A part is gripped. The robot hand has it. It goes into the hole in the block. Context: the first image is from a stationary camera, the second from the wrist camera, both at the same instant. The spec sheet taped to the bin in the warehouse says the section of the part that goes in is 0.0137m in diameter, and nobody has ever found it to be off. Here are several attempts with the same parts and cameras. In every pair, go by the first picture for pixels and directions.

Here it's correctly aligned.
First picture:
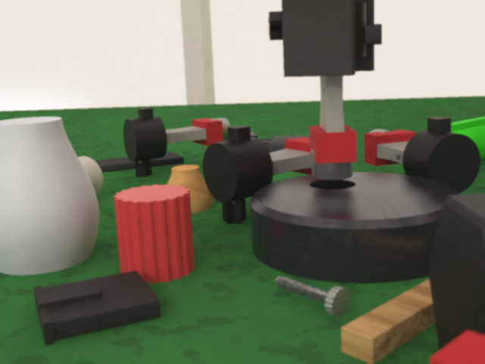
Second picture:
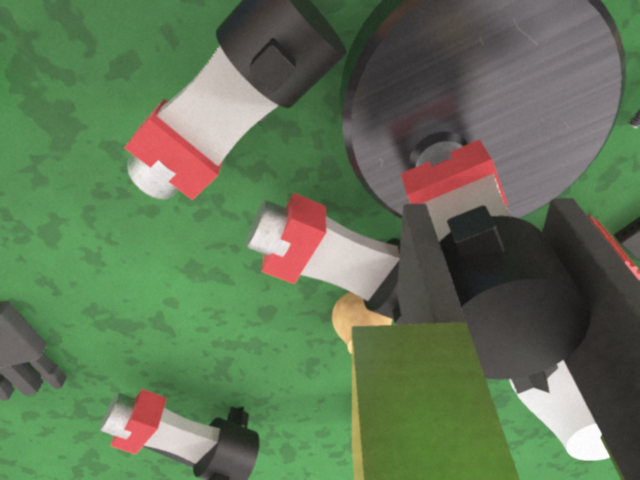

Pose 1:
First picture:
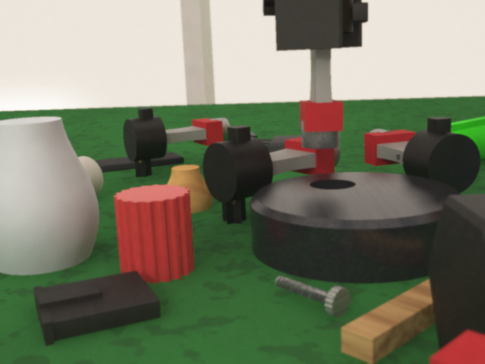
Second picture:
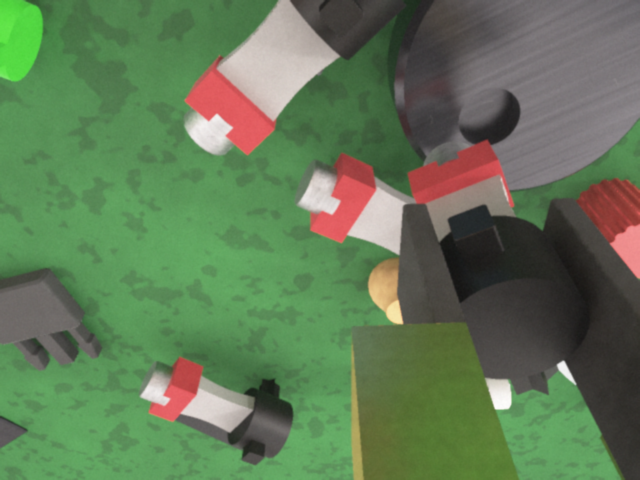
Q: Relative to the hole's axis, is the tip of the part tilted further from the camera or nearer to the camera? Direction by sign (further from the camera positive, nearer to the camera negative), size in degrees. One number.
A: -2
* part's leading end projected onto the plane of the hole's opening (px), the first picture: (321,176)
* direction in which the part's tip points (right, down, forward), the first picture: [0.02, 0.98, 0.17]

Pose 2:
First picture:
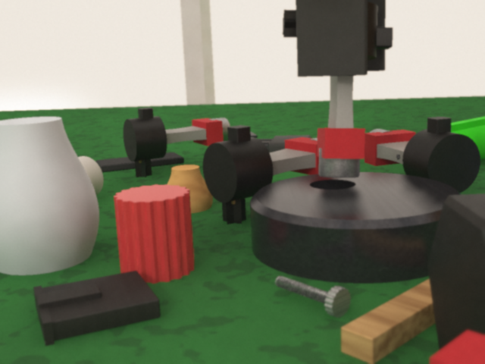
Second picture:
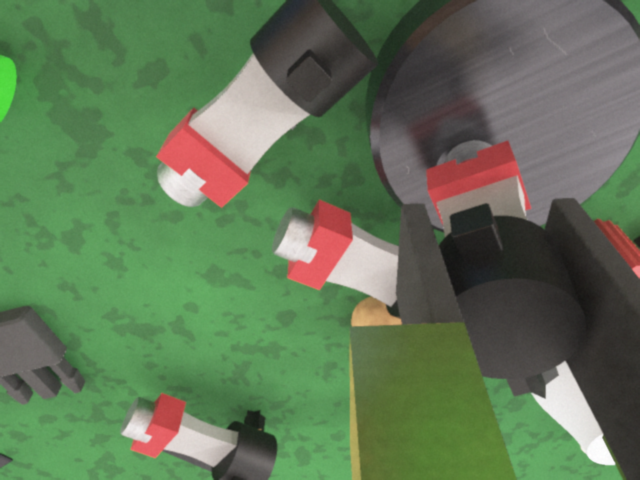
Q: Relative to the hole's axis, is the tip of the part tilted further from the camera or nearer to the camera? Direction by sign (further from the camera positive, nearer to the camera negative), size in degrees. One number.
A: -8
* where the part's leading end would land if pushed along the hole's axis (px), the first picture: (339,184)
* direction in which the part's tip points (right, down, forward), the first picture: [-0.01, 1.00, 0.07]
